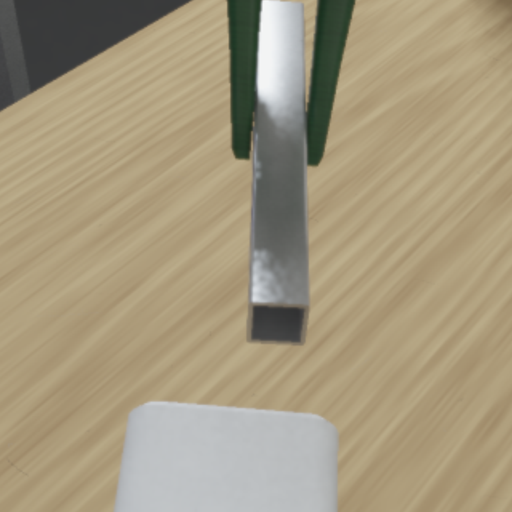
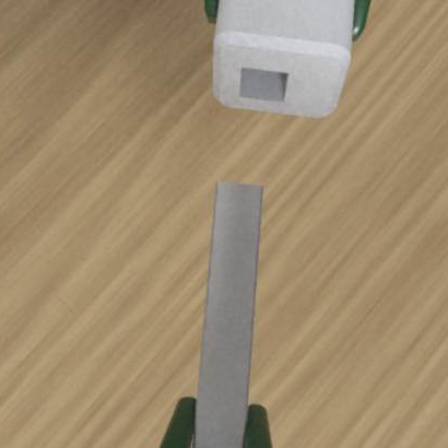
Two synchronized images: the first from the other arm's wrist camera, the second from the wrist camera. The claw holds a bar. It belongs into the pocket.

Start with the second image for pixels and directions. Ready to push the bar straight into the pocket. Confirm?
Not yet. Swing the bar's tail end 3 degrees toward the viewer, pivoting on its tip. Shift the bar 2.7 mm to the right and 1.6 mm toward the viewer. Then push it straight in.

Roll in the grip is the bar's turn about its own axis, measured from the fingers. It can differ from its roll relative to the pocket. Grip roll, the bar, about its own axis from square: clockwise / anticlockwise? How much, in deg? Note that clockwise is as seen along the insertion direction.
clockwise, 1 degree

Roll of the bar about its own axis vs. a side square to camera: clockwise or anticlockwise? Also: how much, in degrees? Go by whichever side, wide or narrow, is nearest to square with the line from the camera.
clockwise, 1 degree
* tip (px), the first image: (277, 324)
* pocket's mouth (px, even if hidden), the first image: (252, 455)
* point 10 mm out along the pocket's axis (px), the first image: (256, 400)
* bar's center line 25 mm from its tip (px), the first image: (278, 222)
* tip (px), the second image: (238, 193)
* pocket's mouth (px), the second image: (263, 85)
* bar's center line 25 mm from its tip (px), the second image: (229, 304)
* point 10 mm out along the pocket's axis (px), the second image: (259, 123)
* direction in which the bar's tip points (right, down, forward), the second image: [0.07, -0.97, 0.24]
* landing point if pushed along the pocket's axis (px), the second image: (251, 88)
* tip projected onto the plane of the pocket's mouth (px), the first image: (269, 462)

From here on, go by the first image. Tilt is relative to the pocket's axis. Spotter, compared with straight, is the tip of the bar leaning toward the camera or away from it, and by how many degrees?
Toward the camera, 3°

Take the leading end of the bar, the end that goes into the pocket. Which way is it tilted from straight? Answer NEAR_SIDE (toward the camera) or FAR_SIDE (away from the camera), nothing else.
NEAR_SIDE
